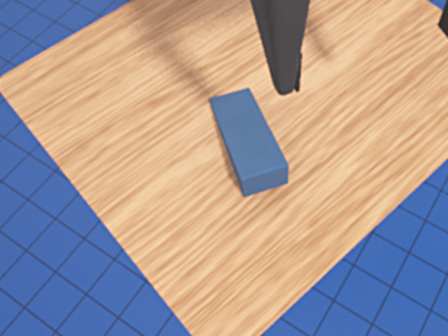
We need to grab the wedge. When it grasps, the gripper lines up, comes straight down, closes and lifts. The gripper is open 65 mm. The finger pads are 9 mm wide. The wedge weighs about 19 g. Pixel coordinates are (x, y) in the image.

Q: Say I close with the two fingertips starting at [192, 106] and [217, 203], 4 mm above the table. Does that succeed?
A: No
